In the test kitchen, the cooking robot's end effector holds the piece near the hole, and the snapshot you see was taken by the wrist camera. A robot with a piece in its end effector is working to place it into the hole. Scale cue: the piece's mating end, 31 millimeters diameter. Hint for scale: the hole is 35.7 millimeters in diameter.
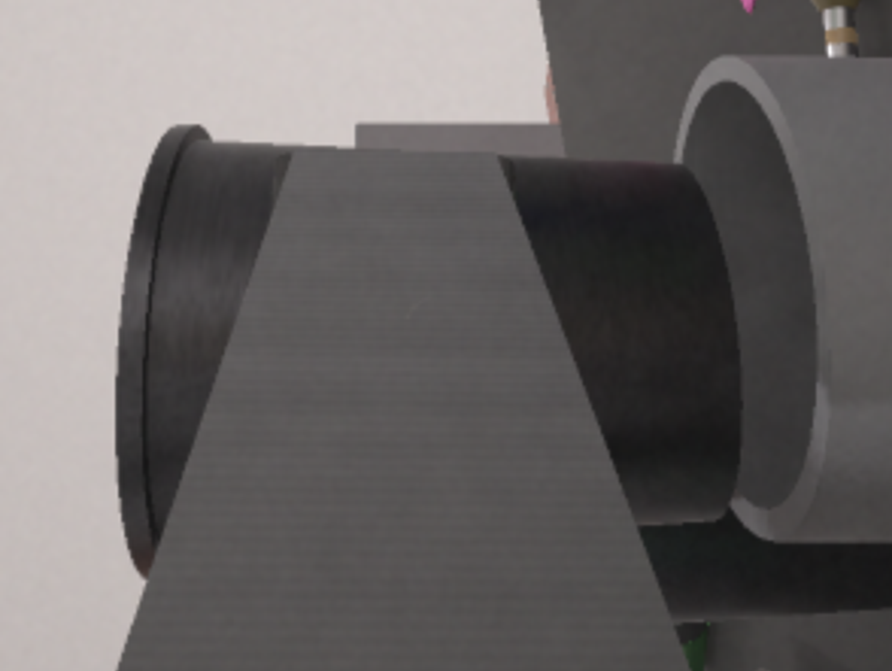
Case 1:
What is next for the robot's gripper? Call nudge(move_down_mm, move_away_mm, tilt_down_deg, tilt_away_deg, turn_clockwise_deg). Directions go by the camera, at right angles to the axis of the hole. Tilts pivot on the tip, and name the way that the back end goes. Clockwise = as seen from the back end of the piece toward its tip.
nudge(-4.3, -6.5, -1, -1, 0)
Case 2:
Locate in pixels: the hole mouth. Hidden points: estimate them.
(732, 282)
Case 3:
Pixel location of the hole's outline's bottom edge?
(754, 506)
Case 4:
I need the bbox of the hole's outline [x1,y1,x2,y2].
[676, 81, 817, 509]
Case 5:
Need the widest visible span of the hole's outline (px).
430 px
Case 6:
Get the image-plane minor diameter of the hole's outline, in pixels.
135 px
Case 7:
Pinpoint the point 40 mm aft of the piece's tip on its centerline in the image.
(260, 335)
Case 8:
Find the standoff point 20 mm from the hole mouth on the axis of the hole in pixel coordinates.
(507, 281)
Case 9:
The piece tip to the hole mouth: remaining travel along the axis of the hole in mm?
2.6 mm
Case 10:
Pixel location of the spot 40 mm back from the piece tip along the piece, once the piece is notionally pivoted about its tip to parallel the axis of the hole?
(259, 330)
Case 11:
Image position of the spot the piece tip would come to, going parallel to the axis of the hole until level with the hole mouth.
(715, 332)
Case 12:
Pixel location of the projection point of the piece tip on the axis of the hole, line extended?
(703, 282)
